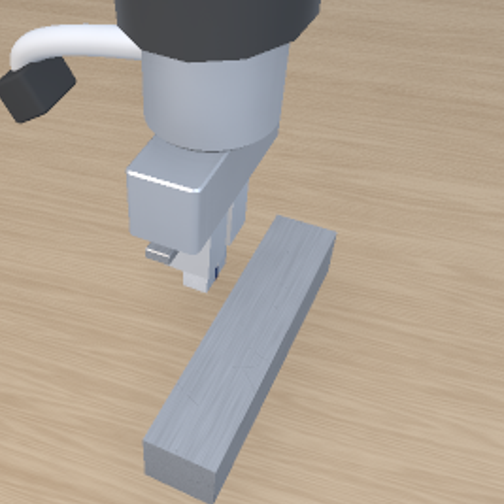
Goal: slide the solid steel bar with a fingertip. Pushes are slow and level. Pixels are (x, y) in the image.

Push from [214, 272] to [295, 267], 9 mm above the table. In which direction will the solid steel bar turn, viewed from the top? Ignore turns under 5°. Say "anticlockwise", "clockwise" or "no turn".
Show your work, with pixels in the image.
In the image, it goes mostly right.
The center of mass is at [248, 343]. Projected to the push's height, it's at [247, 351].
The push's line passes above the center of mass.
Pushing right, above the center of mass, turns it clockwise.
Answer: clockwise
